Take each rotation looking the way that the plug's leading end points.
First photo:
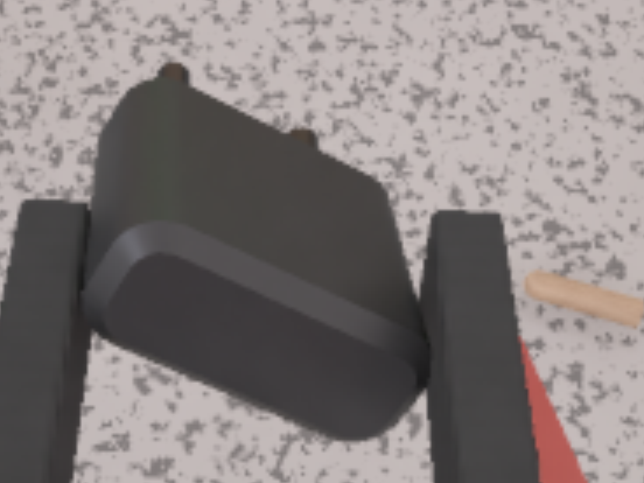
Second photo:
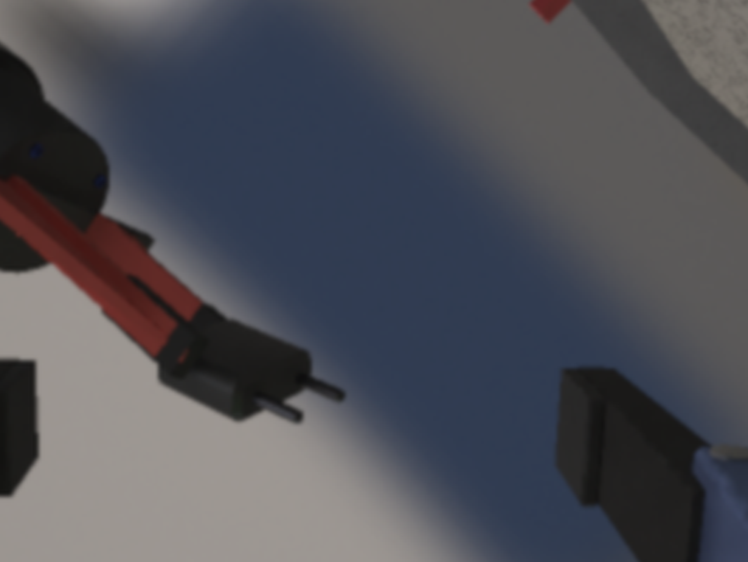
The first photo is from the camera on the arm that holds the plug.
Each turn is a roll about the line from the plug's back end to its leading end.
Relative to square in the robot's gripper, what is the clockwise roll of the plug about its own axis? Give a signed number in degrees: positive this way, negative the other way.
29
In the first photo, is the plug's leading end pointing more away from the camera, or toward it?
away
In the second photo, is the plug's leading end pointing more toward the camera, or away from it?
toward
